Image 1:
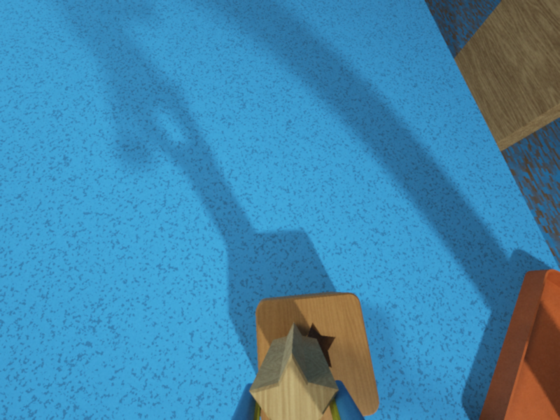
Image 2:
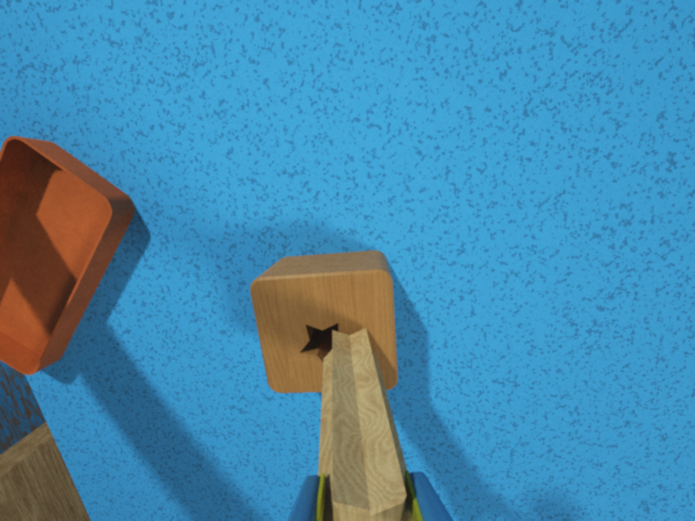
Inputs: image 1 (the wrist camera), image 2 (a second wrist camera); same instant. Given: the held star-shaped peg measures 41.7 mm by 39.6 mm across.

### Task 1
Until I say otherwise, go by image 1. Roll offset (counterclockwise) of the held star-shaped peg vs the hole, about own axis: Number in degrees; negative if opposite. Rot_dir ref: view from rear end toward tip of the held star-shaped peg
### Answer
-3.2
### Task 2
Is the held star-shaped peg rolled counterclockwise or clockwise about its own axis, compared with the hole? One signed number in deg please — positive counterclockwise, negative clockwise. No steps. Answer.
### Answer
-3.2
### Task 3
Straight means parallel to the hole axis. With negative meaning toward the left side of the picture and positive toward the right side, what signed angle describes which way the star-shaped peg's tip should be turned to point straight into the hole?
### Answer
-7.5°
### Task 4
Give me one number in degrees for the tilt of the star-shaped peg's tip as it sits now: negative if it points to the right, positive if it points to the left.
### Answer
-7.5°
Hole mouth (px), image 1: (315, 347)
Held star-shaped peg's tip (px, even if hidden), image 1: (295, 347)
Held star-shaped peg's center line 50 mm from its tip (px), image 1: (294, 363)
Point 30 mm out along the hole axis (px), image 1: (323, 356)
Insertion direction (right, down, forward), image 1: [-0.06, 0.34, 0.94]
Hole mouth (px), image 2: (324, 344)
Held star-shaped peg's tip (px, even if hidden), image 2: (349, 348)
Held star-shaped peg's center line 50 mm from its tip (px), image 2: (355, 396)
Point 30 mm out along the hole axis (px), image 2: (317, 368)
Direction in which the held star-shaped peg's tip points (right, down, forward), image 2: [-0.06, -0.26, 0.96]
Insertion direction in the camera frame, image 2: [0.07, -0.25, 0.96]
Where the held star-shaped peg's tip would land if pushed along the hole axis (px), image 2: (350, 346)
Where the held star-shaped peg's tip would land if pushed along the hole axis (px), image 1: (294, 346)
